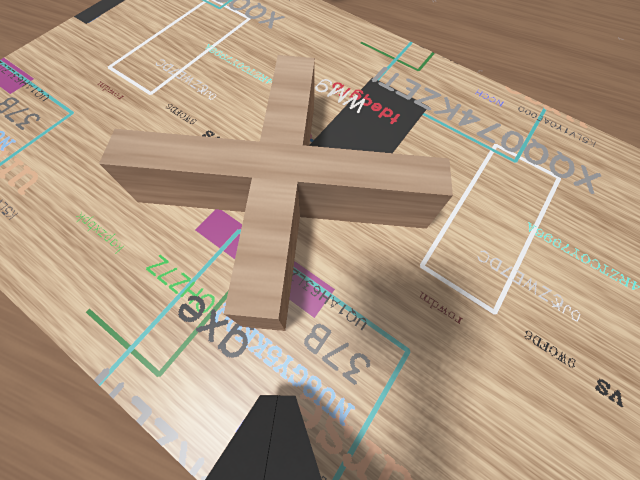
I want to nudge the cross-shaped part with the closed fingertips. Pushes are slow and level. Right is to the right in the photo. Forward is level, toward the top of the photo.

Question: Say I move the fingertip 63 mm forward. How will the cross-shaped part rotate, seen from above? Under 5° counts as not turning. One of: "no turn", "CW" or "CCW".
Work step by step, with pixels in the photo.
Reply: The push goes from [278, 406] to [285, 229].
In the photo, it goes mostly up.
The center of mass is at [281, 182]. Projected to the push's height, it's at [282, 187].
The push's line passes through the center of mass.
Pushing up, through the center of mass, slides it with almost no turn.
Answer: no turn
